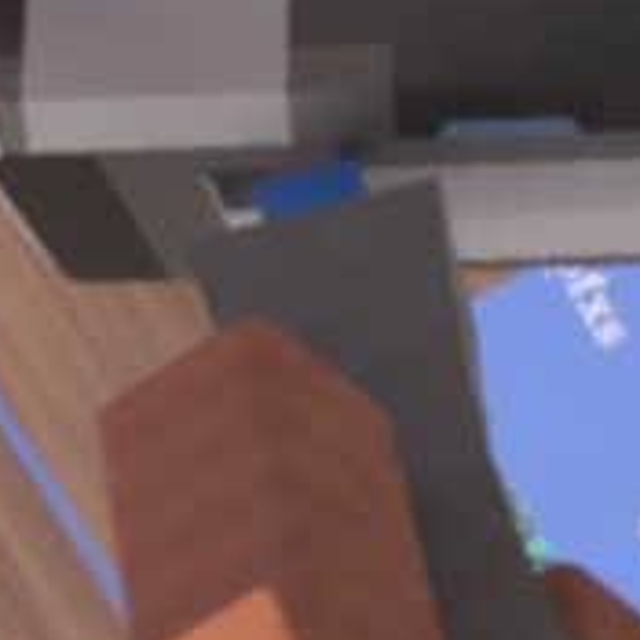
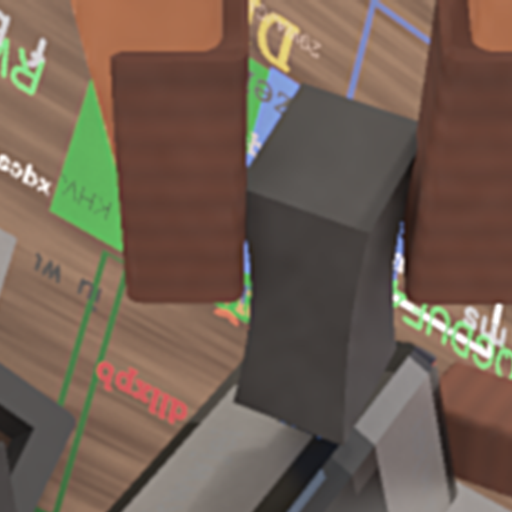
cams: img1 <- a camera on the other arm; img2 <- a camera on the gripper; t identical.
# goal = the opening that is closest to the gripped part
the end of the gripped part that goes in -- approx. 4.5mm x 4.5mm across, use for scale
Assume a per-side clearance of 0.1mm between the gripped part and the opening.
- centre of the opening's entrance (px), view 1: (267, 190)
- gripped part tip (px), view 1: (315, 205)
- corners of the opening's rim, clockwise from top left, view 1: (203, 170), (311, 167), (329, 208), (225, 212)
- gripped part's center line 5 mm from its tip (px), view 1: (335, 287)
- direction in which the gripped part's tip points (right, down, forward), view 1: [-0.23, -0.75, 0.62]
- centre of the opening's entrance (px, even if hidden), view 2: (313, 409)
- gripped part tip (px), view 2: (312, 411)
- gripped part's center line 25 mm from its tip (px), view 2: (330, 200)
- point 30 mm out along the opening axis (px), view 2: (237, 68)
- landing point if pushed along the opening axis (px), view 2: (315, 426)
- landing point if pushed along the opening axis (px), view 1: (316, 175)

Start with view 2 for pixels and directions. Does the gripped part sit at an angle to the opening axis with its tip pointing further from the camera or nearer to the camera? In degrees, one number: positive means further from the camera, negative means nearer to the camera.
24

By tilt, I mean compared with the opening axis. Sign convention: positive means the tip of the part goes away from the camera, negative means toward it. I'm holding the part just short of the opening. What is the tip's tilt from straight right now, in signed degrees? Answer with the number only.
24

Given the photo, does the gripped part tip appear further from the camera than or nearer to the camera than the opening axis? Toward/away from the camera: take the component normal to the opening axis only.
nearer

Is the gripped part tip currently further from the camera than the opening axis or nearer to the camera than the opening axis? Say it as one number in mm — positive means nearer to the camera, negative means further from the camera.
2.8

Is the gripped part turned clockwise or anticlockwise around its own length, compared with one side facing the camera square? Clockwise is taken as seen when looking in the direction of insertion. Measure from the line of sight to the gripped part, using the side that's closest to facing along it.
clockwise

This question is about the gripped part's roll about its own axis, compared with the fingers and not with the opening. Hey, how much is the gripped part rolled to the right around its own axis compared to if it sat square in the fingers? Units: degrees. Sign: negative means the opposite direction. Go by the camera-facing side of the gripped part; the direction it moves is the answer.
-25

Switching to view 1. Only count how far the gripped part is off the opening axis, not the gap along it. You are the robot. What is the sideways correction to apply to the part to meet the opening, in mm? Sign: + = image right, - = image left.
-2.1 mm

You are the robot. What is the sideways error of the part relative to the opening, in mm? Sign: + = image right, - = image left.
+2.1 mm
